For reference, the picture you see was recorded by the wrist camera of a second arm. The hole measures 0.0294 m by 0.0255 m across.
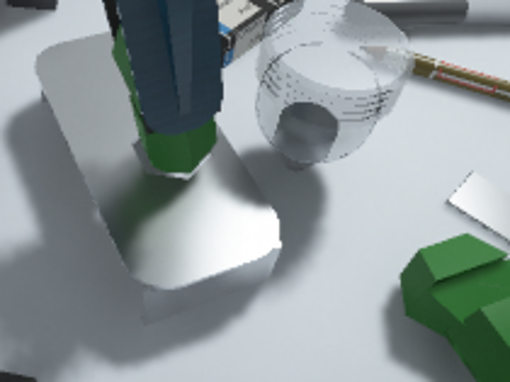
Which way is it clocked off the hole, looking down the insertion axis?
Clockwise

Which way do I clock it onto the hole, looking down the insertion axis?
Counterclockwise

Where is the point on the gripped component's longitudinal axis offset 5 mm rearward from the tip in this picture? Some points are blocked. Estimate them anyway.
(178, 144)

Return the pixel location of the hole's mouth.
(171, 148)

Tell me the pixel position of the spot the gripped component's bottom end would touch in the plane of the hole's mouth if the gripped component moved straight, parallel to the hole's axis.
(179, 159)

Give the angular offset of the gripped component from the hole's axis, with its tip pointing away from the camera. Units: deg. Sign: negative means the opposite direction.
3.3

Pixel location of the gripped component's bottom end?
(180, 153)

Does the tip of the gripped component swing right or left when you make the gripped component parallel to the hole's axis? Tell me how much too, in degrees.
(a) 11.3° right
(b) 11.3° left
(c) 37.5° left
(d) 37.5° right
b

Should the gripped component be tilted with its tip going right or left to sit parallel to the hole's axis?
Left

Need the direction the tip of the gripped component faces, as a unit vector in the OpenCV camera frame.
[0.15, 0.55, 0.82]

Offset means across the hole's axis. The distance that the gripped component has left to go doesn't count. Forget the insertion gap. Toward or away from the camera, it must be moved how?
Away from the camera

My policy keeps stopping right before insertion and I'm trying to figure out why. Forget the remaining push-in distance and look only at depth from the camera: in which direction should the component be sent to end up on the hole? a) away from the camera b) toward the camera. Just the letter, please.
a
